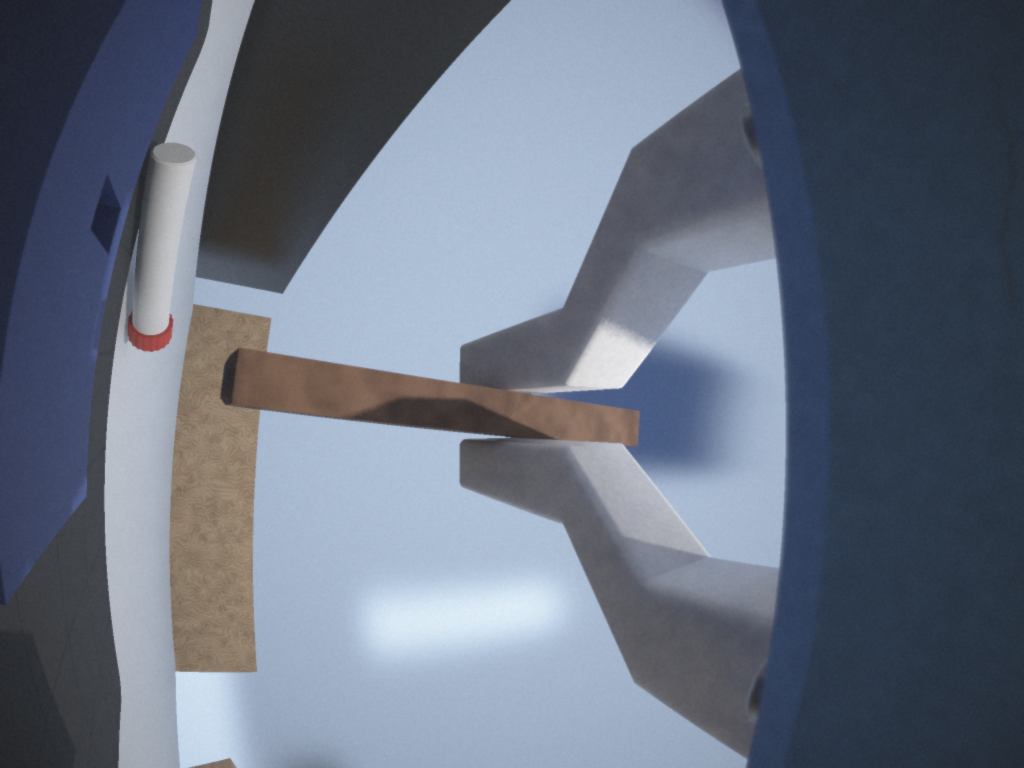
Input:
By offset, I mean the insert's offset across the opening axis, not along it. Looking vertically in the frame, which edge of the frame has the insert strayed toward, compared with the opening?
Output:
The bottom edge
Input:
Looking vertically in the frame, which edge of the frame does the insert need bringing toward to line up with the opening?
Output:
The top edge
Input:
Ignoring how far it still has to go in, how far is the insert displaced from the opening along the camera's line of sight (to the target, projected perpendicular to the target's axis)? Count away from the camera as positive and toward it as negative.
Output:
-2.7 mm
